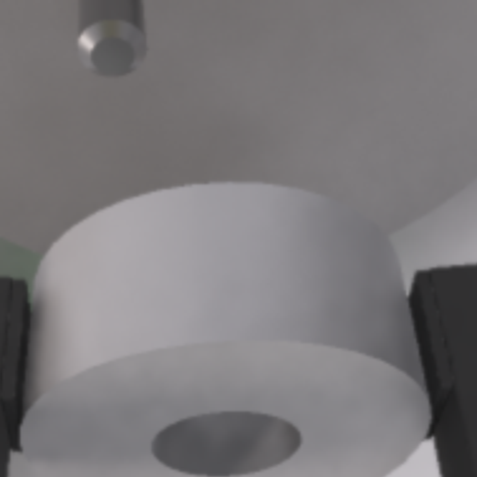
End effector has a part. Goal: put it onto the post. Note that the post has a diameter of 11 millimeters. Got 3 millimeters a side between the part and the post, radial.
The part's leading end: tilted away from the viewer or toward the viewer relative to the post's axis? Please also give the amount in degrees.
Toward, 8°

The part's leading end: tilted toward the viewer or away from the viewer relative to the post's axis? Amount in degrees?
Toward, 8°

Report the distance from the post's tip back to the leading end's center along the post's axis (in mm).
44.9 mm

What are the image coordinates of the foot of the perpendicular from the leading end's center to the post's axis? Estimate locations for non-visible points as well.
(120, 254)

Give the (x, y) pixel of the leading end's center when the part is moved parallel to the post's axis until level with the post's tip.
(189, 98)

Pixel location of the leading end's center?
(218, 298)

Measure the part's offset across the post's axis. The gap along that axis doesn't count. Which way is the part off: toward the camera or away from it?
Away from the camera, 9.8 mm.

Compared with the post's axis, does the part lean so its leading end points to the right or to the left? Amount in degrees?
Right, 3°

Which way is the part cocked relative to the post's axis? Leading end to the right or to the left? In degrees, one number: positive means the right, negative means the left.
3

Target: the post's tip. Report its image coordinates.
(112, 55)

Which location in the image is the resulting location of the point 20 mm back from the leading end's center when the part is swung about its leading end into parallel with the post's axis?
(235, 419)
